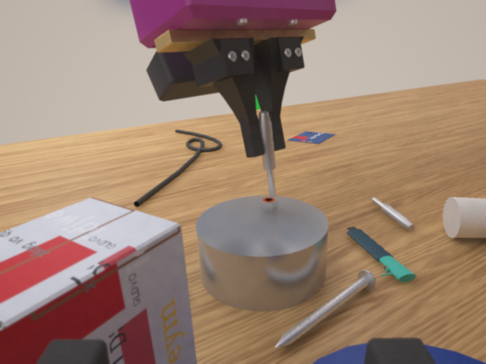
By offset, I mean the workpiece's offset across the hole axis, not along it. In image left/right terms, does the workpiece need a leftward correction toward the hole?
Yes

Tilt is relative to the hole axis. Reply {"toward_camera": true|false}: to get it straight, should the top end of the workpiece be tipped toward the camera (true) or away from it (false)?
{"toward_camera": false}

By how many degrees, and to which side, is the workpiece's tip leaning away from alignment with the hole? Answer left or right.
5.0 degrees, right
